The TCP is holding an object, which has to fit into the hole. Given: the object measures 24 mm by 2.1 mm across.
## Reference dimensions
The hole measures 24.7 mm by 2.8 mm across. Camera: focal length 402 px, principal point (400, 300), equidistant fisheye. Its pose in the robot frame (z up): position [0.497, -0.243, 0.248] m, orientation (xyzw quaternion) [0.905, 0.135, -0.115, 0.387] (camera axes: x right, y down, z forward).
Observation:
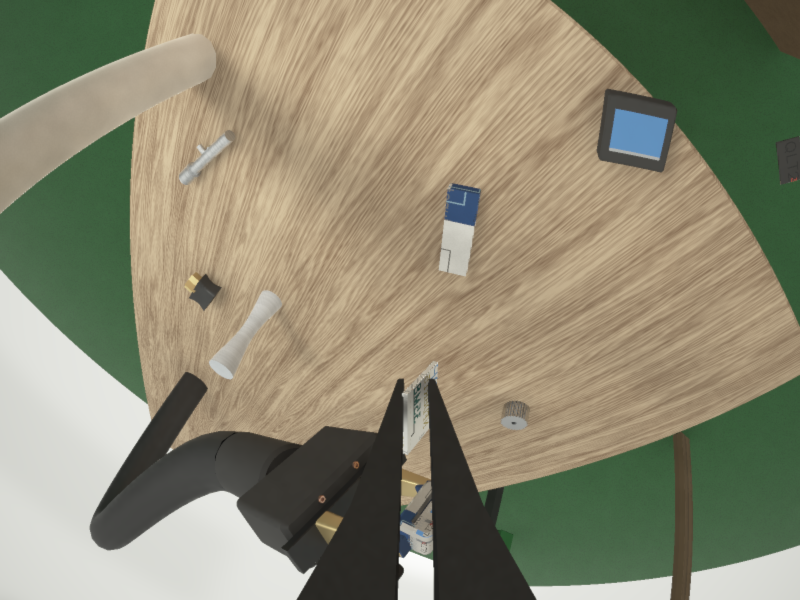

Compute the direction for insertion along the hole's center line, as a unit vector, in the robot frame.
[0.27, -0.91, 0.31]
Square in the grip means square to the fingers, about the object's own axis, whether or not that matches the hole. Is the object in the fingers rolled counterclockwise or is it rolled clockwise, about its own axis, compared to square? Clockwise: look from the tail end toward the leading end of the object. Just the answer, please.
Clockwise
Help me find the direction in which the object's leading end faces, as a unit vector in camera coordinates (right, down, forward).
[0.02, 0.90, 0.43]
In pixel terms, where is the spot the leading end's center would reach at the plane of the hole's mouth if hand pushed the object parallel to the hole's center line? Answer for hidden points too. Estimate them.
(418, 510)
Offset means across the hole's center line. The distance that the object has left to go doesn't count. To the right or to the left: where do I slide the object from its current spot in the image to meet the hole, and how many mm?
To the right, 3.2 mm
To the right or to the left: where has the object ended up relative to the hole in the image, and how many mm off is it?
To the left, 3.2 mm
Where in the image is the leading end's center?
(419, 436)
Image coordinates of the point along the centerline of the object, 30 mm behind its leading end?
(421, 380)
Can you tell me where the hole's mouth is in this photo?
(424, 505)
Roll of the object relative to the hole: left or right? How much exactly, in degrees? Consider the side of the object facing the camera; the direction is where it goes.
Right, 1°
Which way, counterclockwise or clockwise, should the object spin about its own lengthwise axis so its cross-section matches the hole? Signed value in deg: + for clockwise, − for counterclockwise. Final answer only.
+1
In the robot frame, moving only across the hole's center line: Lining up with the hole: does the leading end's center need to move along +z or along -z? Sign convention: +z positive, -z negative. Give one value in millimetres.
-3.5
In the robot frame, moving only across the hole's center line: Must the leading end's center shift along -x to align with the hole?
No
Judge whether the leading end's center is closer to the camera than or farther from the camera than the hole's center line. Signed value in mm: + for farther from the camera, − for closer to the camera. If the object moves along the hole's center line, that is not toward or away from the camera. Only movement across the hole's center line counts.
-2.9
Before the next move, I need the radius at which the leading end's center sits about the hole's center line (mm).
4.3 mm
